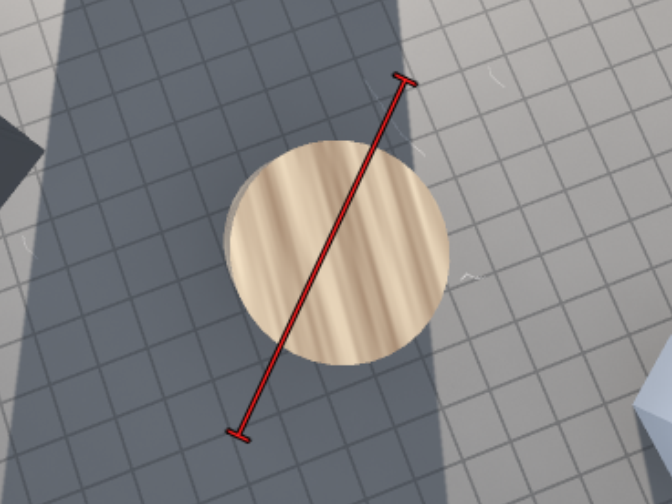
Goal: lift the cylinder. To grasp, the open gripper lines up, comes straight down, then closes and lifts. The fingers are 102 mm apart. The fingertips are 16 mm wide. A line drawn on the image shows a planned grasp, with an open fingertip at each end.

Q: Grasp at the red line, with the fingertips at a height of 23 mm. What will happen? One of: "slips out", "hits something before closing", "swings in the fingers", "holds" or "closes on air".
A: holds
